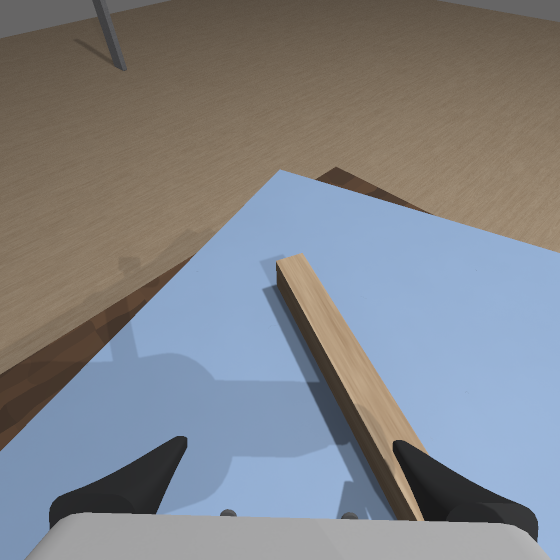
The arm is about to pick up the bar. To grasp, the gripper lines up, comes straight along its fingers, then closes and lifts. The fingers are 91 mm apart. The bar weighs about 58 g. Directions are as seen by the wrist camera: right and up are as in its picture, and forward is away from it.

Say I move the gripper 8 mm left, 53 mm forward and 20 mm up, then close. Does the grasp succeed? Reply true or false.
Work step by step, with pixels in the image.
Open fingertips: (196, 367) and (349, 369)
Their height above the table: 14 mm
Way in: a finger hits the bar at (361, 387).
Answer: false

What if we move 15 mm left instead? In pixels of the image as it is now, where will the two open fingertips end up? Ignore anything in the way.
(154, 442) and (359, 446)

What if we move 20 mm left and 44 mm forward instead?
(172, 407) and (332, 409)
